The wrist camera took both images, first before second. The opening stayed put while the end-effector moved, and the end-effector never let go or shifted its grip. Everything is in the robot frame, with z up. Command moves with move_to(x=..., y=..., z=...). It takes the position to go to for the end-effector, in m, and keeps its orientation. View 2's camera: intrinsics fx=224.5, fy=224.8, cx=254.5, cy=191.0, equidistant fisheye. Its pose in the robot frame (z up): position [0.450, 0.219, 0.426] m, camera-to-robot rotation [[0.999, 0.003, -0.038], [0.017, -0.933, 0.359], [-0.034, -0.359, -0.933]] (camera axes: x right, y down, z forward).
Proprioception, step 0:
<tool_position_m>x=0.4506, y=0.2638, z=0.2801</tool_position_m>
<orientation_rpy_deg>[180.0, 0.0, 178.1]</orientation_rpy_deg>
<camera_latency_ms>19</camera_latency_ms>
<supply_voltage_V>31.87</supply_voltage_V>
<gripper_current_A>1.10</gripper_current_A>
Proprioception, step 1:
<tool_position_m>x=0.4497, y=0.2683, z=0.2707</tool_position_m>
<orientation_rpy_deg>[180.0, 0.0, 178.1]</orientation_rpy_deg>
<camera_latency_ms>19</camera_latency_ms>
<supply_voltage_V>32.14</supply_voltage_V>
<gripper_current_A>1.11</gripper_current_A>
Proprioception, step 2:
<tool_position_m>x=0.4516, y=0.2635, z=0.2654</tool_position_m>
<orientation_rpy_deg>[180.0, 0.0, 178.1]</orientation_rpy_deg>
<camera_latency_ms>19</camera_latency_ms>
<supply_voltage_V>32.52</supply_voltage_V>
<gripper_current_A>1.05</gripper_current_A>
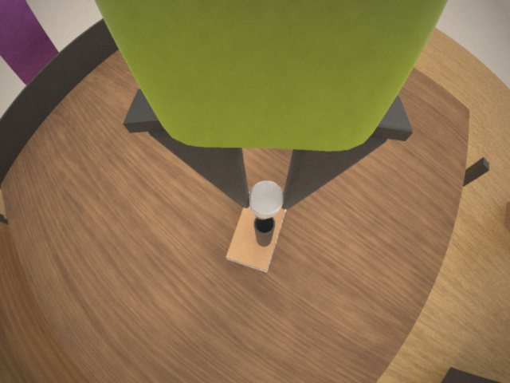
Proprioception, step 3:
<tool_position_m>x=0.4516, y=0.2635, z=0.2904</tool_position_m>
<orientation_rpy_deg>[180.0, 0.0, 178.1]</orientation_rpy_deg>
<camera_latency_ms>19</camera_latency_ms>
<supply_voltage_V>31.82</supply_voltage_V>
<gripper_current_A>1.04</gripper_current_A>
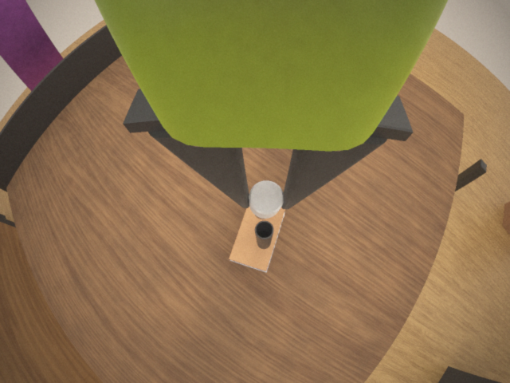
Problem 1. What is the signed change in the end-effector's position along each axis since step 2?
x=0.0000, y=0.0000, z=0.0250

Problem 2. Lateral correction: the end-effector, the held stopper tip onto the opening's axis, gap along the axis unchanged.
move_to(x=0.4533, y=0.2565, z=0.2904)

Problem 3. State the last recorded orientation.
[180.0, 0.0, 178.1]

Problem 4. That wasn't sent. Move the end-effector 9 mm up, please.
move_to(x=0.4516, y=0.2635, z=0.2994)
